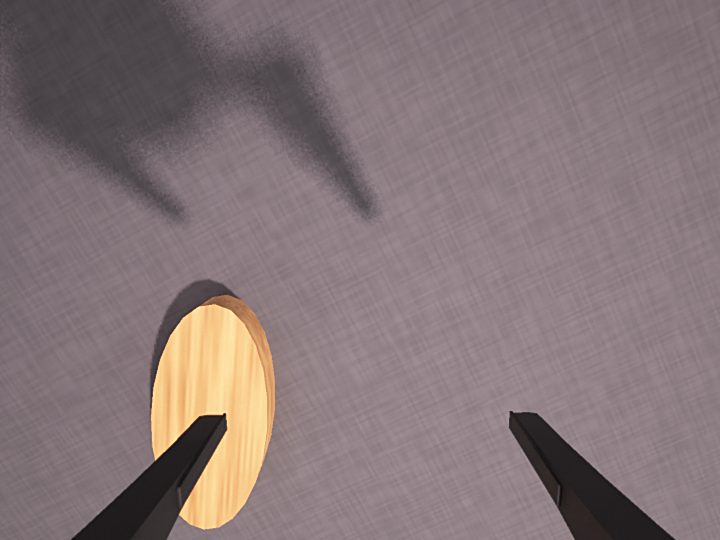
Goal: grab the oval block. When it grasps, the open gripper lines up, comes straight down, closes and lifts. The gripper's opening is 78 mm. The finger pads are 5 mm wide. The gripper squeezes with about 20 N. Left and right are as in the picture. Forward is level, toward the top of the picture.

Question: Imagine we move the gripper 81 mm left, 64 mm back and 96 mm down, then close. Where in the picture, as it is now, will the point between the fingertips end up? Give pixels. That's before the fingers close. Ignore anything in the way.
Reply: [213, 432]

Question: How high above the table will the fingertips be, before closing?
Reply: 9 mm

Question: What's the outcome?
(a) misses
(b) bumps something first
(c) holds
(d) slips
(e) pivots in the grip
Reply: c
